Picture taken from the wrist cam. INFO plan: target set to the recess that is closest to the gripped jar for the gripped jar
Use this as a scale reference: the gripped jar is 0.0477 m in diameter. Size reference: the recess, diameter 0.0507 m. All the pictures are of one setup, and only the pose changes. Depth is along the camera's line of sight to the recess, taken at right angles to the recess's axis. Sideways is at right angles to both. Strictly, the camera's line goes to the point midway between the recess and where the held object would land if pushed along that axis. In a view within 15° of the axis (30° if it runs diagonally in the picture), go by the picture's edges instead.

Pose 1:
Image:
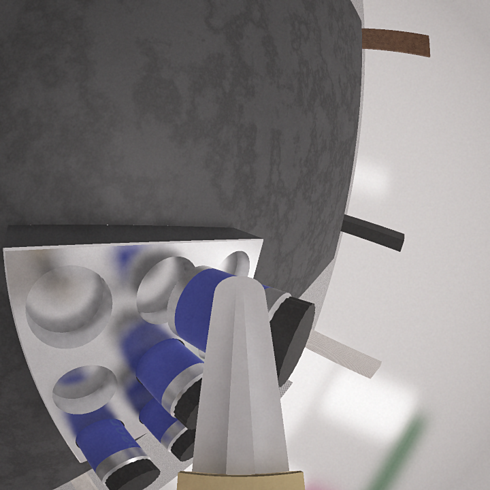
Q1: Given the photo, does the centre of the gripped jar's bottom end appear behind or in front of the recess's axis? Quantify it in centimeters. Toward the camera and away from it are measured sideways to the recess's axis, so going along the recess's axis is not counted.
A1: Behind, 0.2 cm
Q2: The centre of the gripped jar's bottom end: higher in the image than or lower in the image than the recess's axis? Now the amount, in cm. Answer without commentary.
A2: Higher, 0.5 cm
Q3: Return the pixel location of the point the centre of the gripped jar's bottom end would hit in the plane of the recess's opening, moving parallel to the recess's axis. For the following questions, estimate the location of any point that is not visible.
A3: (175, 288)
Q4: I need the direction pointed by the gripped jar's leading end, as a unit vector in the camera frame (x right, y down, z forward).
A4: [-0.84, -0.21, 0.50]

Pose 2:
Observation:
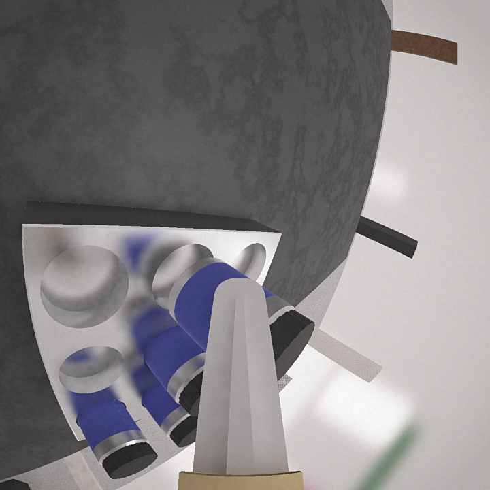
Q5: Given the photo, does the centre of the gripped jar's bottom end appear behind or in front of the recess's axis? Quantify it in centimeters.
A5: 0.0 cm
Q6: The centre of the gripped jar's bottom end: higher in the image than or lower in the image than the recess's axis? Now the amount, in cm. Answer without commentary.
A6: 0.0 cm
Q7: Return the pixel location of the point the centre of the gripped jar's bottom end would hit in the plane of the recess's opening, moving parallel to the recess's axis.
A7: (185, 278)
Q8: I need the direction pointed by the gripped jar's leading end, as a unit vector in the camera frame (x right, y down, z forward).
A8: [-0.72, -0.40, 0.57]

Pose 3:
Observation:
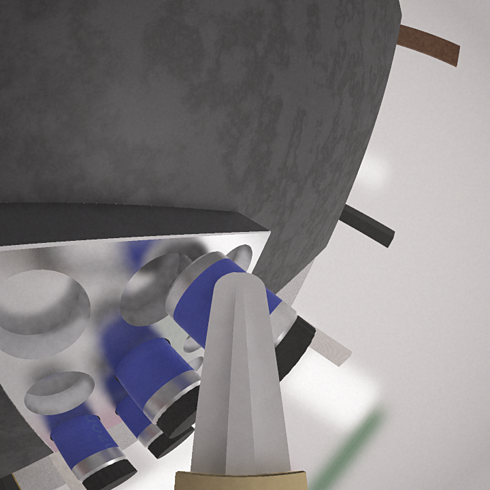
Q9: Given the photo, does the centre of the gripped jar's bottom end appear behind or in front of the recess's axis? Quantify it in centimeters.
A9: Behind, 1.0 cm
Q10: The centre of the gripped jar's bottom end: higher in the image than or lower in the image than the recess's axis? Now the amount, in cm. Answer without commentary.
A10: Higher, 1.8 cm
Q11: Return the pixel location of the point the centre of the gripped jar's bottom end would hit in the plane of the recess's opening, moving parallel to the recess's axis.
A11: (188, 277)
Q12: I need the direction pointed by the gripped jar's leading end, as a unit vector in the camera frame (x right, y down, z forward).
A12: [-0.76, -0.58, 0.30]

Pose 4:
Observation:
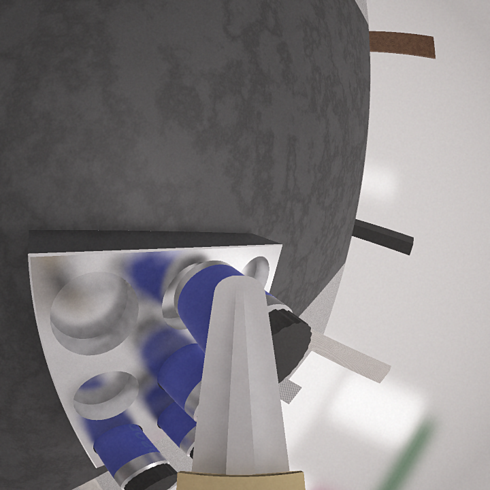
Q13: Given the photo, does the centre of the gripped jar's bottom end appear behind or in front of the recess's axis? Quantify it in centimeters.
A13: Behind, 0.1 cm
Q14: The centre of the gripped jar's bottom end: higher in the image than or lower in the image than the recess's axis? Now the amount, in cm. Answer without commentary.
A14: Higher, 0.8 cm
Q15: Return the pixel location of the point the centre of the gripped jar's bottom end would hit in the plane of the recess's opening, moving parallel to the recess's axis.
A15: (200, 288)
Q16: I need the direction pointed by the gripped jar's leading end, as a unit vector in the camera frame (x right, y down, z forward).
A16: [-0.58, -0.33, 0.75]

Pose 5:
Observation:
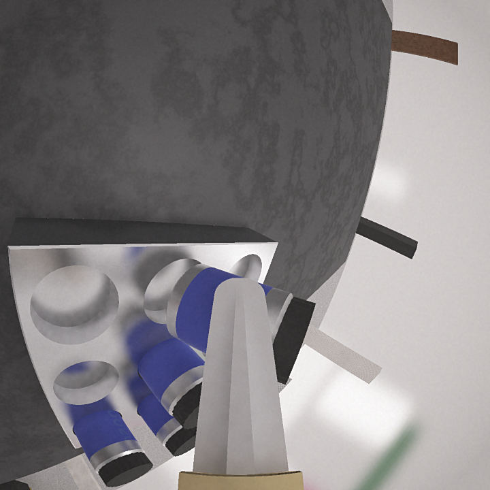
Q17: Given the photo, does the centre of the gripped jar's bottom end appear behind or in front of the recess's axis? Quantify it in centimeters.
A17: In front, 0.4 cm
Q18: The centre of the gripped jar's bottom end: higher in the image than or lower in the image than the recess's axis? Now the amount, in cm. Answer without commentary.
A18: Higher, 0.2 cm
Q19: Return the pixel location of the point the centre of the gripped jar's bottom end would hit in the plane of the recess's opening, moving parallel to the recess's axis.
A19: (176, 288)
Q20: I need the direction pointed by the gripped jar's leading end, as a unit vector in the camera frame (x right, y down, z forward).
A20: [-0.90, -0.25, 0.35]

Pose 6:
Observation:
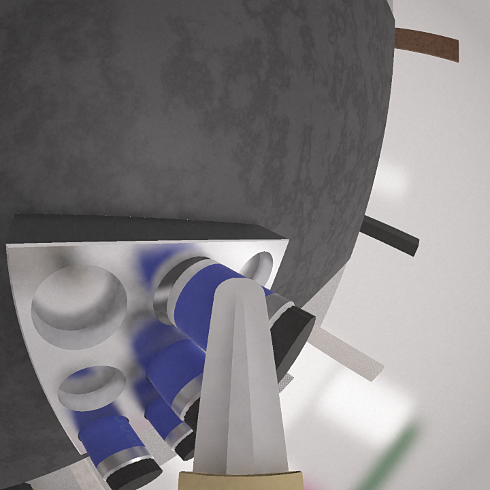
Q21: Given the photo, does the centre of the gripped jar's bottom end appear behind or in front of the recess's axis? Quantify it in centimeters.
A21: Behind, 0.2 cm
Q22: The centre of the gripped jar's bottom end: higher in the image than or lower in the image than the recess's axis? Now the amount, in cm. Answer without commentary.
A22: Higher, 0.3 cm
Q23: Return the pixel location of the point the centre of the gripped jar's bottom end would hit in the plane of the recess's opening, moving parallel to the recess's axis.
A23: (193, 291)
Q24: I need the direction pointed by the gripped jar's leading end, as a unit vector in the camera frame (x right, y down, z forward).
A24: [-0.78, -0.36, 0.51]
